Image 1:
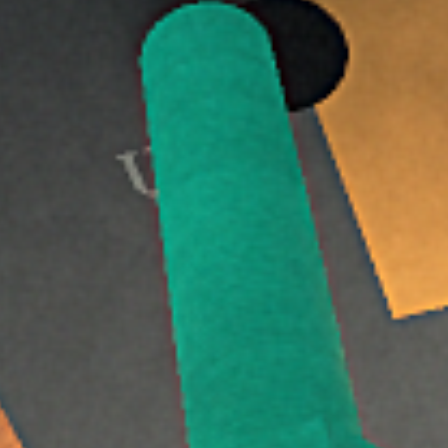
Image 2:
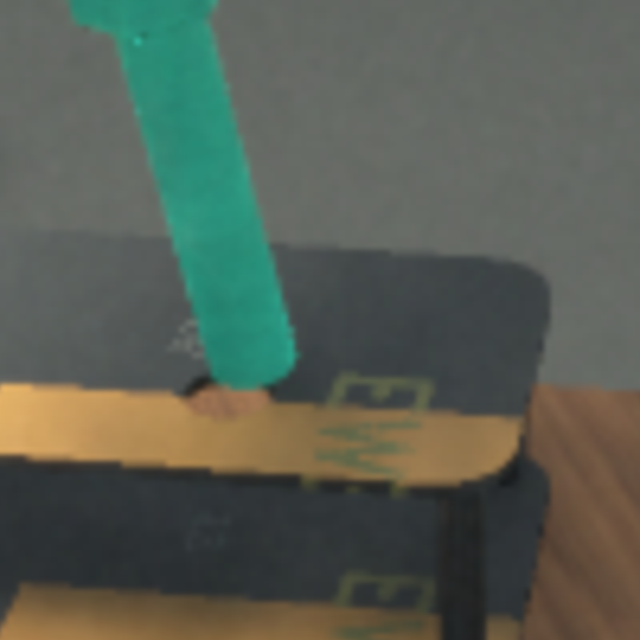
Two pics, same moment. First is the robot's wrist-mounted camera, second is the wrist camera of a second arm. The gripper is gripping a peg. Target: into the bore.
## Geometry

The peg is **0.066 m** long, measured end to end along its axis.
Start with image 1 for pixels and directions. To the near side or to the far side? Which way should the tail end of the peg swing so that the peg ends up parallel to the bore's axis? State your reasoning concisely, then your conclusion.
Tip at [206, 58]
30 mm back along its center line: [256, 333]
If it were straight, that would be at [162, 296]
The difference has a component of 30.2 px to the far side
At about 14.66 px/mm, that's 30.2 / 14.66 = 2.1 mm
Its tail end leans asin(2.1 / 30) = 4° that way, so its tip points to the near side
Final answer: Near side
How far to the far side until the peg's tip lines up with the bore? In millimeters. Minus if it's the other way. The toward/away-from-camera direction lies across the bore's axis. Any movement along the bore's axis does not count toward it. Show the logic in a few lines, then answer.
Image 1: tip at [206, 58], bore at [281, 54]
Image 2: tip at [253, 362], bore at [228, 394]
Let g be the gap along the axis, d the offset away from image 1's camera, and s the offset to the right in image 1
s ≈ -5.1 mm
In image 1 it looks 0.9 mm out along the axis: 0.44 g + 0.9 d + 0.04 s = 0.9
In image 2 it looks 3.2 mm out along the axis: 0.84 g + 0.36 d - 0.4 s = 3.2
Solving: g = 1.1 mm, d = 0.7 mm
Final answer: -0.7
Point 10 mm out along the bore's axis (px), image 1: [274, 120]
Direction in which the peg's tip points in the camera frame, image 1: [-0.09, -0.73, 0.67]
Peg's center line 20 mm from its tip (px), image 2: [211, 209]
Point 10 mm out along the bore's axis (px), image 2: [223, 311]
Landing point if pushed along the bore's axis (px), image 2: [254, 370]
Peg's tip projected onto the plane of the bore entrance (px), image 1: [207, 52]
